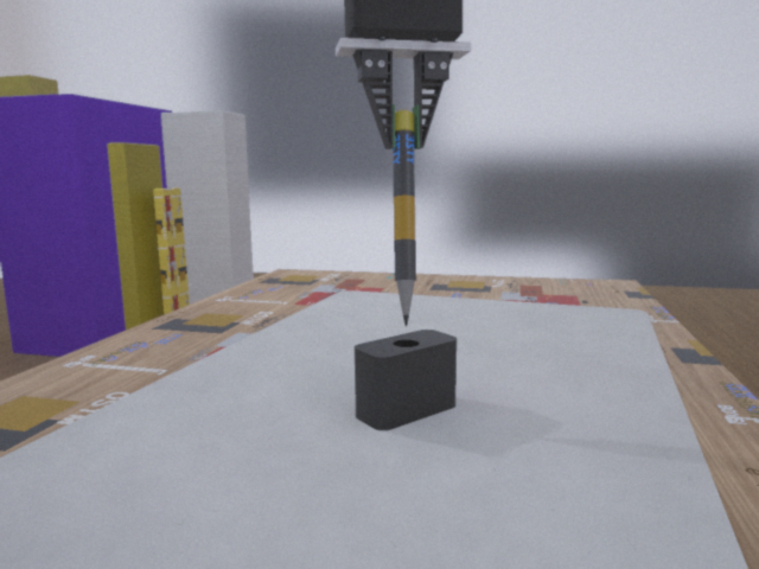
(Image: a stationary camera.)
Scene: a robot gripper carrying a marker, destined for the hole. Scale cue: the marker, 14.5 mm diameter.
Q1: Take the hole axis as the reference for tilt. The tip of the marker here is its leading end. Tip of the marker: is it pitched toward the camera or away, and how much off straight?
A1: Toward, 17.7°
